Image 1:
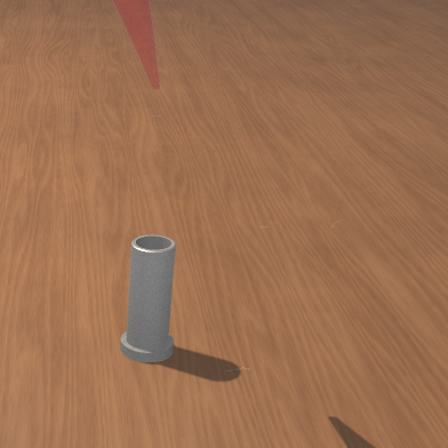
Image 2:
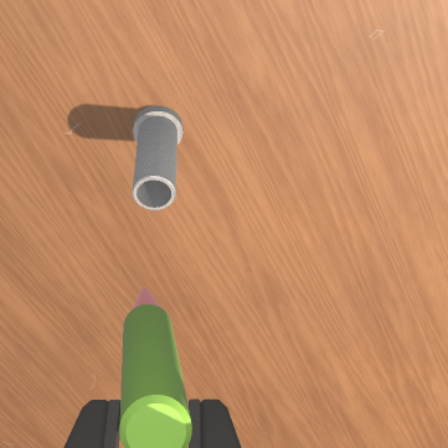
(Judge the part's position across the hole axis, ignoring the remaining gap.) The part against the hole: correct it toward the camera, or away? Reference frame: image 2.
away
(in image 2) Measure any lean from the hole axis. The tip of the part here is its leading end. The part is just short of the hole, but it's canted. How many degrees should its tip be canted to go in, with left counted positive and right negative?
-2°
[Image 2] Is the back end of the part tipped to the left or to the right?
right
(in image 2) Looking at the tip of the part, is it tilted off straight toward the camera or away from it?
Away
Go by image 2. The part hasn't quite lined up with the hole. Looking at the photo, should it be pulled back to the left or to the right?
It should be pulled back to the right.
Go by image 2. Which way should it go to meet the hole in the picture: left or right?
Right
